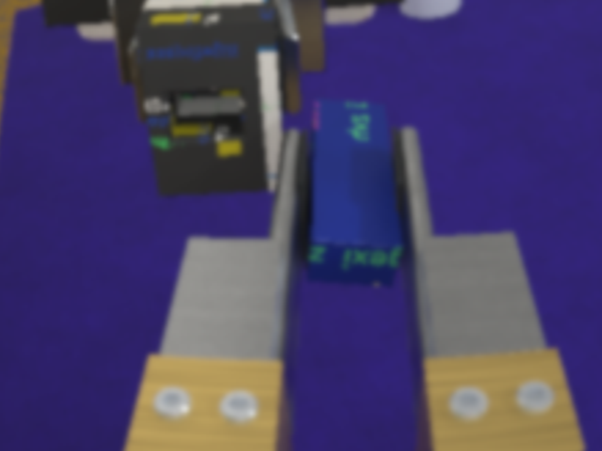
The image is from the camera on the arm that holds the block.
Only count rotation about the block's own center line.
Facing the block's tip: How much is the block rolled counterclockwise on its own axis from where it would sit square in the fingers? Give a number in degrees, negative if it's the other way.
+8
